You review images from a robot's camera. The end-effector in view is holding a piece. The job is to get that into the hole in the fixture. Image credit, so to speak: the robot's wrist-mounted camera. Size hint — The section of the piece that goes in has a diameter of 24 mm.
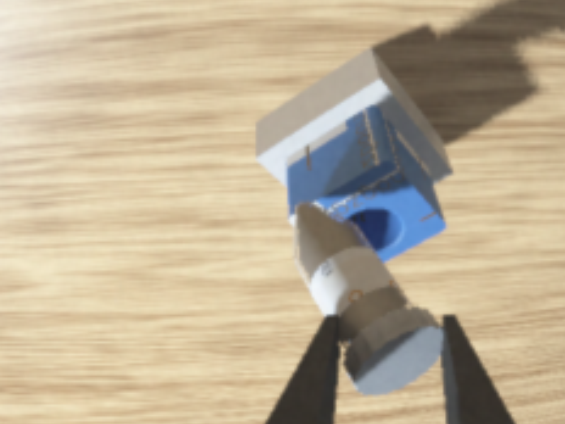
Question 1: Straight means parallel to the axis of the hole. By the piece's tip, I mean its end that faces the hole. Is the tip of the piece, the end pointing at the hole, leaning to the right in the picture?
No
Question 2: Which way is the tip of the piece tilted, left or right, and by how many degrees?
Left, 19.1 degrees
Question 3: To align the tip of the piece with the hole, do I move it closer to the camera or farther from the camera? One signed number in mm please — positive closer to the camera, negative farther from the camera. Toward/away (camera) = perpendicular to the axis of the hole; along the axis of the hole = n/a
-23.5
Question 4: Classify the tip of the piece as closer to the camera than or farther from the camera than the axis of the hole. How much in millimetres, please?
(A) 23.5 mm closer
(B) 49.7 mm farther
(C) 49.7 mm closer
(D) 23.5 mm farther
A
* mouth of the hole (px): (371, 232)
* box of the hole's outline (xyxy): [339, 209, 402, 254]
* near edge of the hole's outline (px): (368, 210)
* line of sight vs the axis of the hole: 47.2 deg
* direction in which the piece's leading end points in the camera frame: [-0.47, -0.64, 0.61]
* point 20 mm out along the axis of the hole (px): (379, 272)
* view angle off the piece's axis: 46.1 deg
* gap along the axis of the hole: 4.7 mm
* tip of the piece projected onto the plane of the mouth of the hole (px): (301, 198)
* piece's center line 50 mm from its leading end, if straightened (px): (313, 323)
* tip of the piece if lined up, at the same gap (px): (372, 241)
